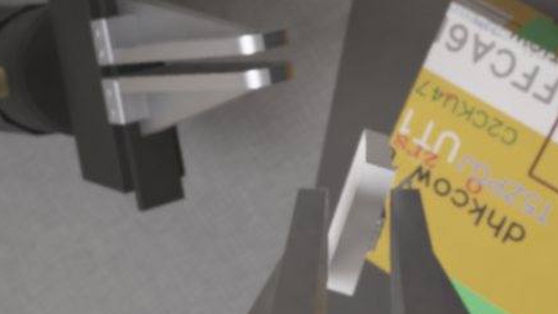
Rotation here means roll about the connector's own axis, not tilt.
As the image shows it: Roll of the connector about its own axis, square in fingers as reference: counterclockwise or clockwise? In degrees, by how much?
clockwise, 18°
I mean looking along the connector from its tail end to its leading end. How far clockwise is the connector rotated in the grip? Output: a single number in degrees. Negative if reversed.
+18
